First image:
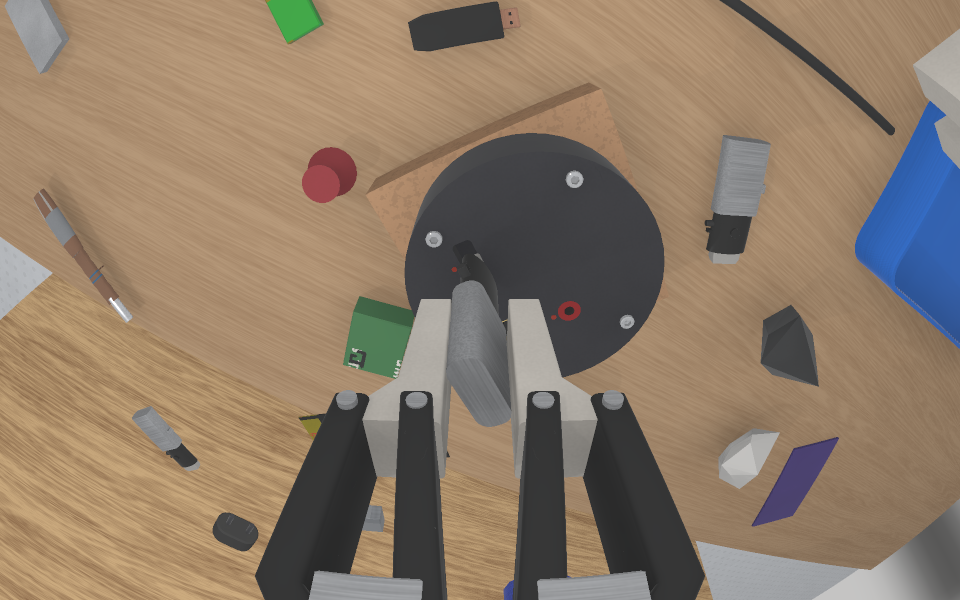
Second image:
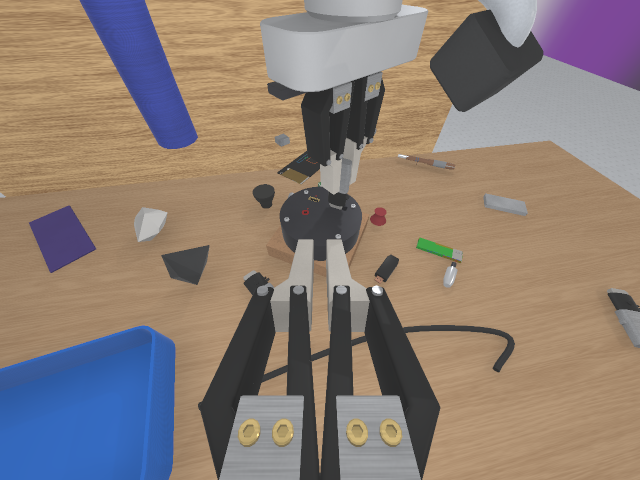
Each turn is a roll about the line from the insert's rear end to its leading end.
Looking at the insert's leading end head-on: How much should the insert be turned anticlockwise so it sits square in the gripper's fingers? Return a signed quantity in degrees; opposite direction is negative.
24.3
